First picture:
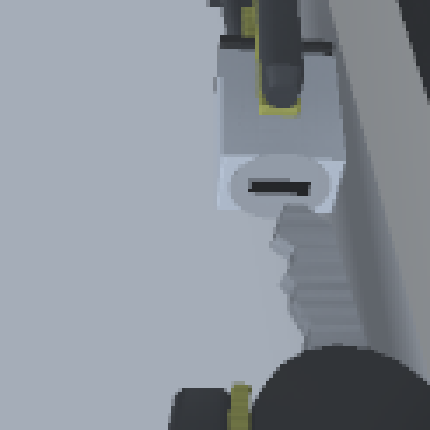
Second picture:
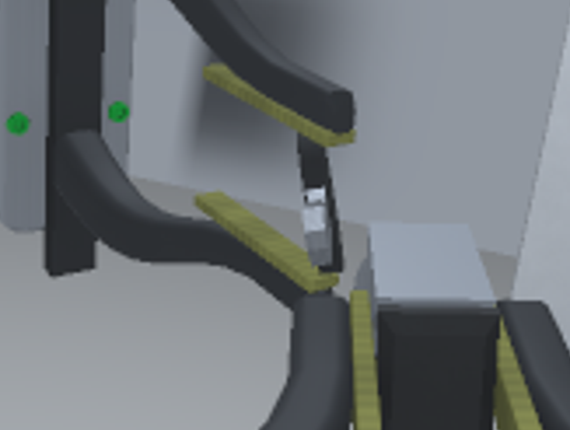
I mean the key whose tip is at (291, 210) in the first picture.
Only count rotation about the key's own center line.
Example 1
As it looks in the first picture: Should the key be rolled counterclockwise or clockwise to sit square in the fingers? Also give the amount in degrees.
Counterclockwise, 15.7°
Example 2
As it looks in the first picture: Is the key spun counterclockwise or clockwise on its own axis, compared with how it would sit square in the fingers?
Clockwise
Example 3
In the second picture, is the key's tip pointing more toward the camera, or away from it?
Toward
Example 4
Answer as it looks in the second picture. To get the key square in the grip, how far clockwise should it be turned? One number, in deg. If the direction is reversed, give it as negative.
15.7
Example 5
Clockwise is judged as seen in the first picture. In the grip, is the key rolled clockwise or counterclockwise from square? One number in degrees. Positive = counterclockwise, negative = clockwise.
-15.7
